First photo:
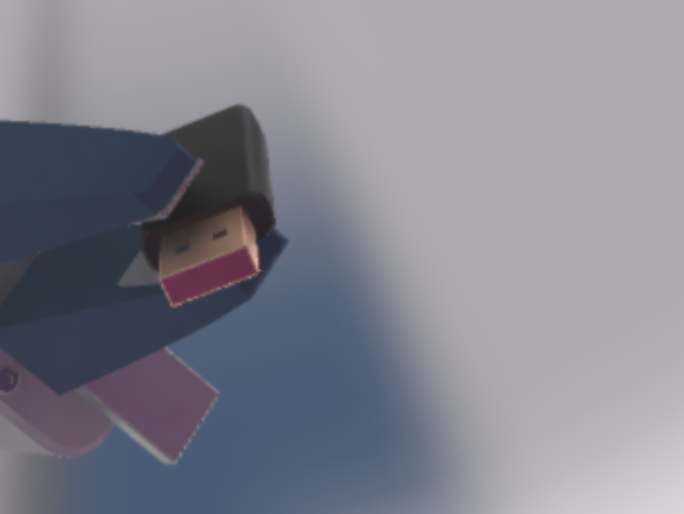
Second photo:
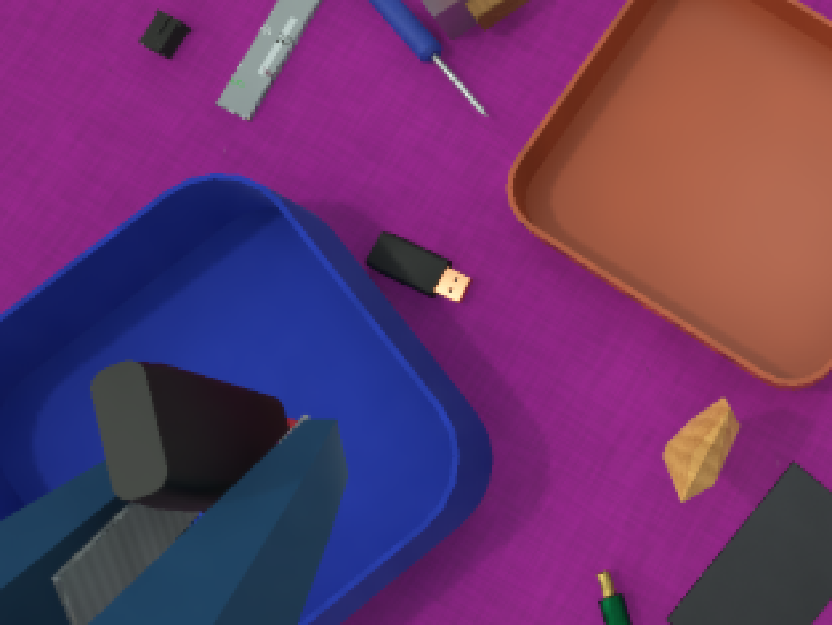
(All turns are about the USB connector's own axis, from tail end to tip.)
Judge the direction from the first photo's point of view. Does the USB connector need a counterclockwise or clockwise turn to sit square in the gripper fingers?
Counterclockwise

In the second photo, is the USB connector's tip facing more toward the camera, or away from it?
Away

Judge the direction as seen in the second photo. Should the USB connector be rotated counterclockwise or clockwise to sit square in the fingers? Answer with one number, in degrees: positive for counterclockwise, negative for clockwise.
-22.7

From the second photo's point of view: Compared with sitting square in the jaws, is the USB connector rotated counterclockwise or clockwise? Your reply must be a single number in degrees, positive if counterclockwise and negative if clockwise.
22.7
